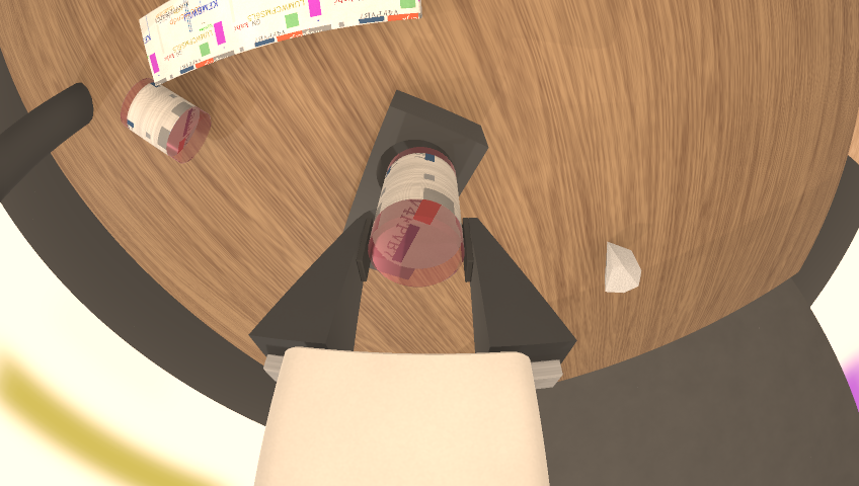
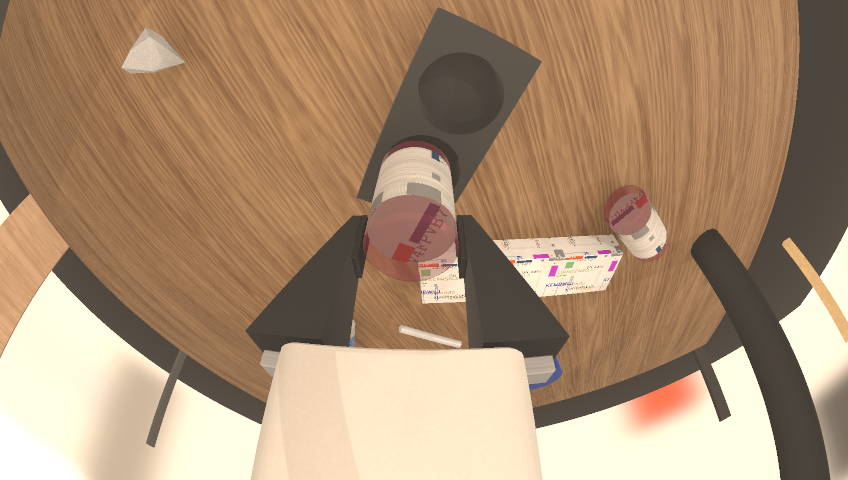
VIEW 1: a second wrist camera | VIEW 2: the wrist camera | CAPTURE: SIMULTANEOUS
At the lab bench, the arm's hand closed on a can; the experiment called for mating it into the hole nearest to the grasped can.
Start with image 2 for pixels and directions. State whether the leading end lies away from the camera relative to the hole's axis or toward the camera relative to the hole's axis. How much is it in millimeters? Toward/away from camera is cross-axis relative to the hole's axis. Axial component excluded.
Toward, 0.5 mm
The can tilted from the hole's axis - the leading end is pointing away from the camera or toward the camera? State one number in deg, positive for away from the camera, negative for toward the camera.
-1
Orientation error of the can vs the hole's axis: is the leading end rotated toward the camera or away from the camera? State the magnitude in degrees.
Toward, 1°
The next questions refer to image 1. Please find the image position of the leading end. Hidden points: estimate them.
(421, 177)
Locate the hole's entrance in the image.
(415, 175)
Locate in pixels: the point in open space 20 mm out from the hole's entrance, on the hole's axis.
(413, 194)
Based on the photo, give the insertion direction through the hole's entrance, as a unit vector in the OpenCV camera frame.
[0.00, -0.65, 0.76]
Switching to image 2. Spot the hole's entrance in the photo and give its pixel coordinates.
(421, 171)
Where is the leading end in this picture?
(415, 170)
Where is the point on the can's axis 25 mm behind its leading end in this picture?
(413, 195)
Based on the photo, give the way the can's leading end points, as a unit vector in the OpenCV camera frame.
[0.00, -0.66, 0.75]
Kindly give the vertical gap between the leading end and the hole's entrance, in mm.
0.6 mm
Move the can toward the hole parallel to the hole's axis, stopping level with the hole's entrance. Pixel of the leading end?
(415, 170)
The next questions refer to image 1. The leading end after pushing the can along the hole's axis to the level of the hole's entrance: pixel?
(421, 176)
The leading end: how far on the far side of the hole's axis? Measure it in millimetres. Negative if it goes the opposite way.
0.4
